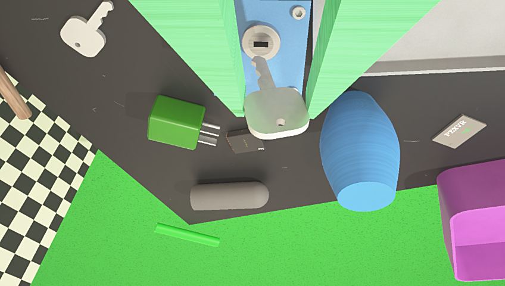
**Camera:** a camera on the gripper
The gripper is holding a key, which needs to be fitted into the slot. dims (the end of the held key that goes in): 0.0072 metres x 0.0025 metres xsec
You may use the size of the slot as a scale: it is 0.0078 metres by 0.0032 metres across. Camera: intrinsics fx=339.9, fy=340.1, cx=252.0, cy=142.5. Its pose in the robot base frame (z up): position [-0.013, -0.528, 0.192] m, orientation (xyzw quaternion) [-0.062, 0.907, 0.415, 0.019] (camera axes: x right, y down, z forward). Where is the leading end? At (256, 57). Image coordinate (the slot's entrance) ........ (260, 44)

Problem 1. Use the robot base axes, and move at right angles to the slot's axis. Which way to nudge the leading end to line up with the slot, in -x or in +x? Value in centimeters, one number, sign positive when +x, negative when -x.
-0.1
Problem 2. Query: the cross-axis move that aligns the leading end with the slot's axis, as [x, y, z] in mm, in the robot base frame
[-1.1, -2.3, -0.2]
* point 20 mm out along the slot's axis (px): (257, 65)
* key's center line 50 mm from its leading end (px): (282, 131)
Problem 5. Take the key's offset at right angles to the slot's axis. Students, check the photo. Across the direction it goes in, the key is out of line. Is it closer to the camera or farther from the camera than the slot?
Farther
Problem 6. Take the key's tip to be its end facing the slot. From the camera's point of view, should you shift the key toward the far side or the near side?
The near side
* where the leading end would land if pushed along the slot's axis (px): (258, 47)
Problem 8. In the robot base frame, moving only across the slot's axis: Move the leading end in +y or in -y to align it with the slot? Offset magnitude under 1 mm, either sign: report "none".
-y
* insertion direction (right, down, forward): [0.09, -0.70, 0.71]
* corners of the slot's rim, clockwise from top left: (253, 41), (268, 41), (268, 47), (253, 46)
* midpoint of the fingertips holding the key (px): (275, 103)
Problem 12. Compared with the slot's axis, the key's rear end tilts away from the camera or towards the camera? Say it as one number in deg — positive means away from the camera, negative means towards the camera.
+4
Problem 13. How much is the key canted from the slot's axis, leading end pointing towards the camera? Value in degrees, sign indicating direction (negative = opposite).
+4
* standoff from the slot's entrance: 1.0 cm
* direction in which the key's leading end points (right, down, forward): [-0.21, -0.76, 0.62]
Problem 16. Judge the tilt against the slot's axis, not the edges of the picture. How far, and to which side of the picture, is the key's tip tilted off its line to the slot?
17° to the left
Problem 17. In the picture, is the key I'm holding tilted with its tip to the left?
Yes
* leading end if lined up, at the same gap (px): (259, 54)
